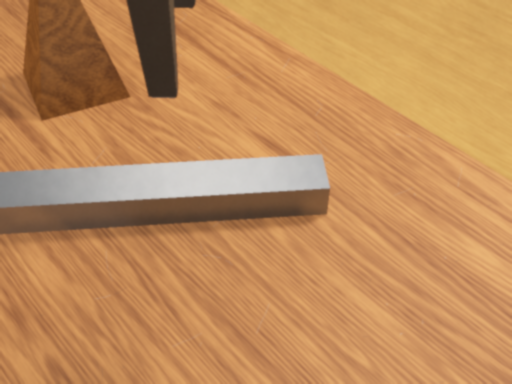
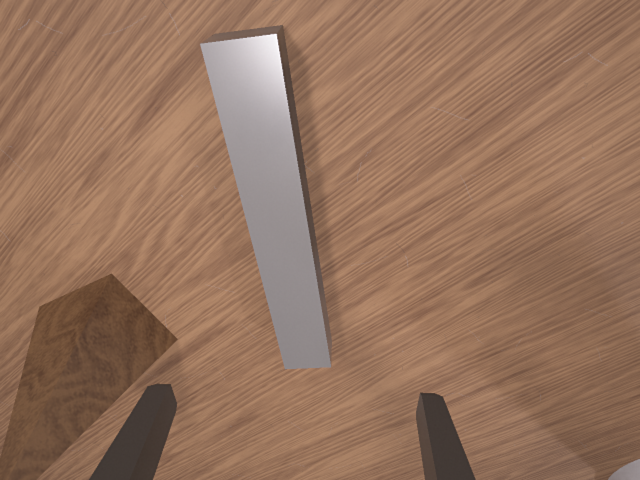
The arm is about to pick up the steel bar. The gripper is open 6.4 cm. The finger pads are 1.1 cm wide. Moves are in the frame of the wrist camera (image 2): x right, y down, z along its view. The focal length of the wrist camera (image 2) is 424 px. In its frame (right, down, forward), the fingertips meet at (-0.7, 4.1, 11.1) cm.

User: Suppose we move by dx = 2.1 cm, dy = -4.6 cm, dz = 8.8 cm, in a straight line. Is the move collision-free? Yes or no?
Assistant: No

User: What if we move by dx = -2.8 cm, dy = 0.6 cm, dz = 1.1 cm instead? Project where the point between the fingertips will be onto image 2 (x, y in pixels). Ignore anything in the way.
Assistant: (199, 405)

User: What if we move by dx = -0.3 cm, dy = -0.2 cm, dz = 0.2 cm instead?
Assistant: (282, 387)

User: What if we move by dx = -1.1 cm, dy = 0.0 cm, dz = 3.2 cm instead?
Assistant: (268, 362)

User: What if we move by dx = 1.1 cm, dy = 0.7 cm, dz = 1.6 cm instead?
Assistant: (335, 400)

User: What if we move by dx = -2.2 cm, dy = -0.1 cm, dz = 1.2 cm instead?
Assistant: (220, 380)

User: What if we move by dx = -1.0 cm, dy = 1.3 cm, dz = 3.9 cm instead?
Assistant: (272, 393)

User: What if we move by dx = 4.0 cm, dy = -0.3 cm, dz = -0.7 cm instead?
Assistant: (456, 395)
